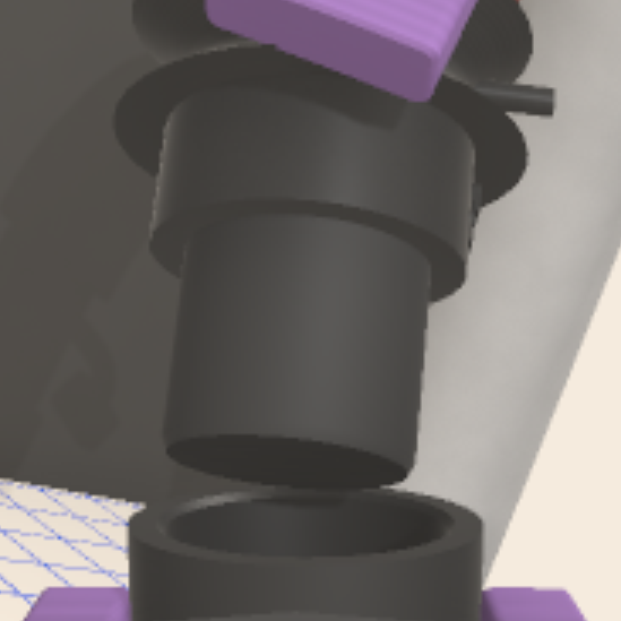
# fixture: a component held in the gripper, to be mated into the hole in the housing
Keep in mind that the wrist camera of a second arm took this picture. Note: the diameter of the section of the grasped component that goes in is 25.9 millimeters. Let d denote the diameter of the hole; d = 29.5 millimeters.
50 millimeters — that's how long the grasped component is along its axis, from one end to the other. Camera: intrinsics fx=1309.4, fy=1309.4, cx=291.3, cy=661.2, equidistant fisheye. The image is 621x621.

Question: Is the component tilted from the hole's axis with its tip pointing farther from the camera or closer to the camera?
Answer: closer
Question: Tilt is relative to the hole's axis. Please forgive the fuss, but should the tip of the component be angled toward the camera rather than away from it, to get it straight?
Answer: No
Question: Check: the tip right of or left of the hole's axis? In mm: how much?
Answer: 1.9 mm left
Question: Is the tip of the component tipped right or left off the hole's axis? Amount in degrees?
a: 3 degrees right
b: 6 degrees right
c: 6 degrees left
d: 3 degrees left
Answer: c
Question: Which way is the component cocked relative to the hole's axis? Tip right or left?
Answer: left
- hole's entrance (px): x=305, y=519
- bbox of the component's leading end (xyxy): [166, 434, 407, 490]
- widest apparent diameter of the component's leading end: 243 px
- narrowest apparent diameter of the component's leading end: 50 px
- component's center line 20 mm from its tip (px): x=305, y=279
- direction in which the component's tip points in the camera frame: [-0.10, 0.99, -0.06]
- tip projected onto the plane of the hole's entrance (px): x=287, y=525
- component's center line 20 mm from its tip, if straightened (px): x=286, y=266
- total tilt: 23 degrees
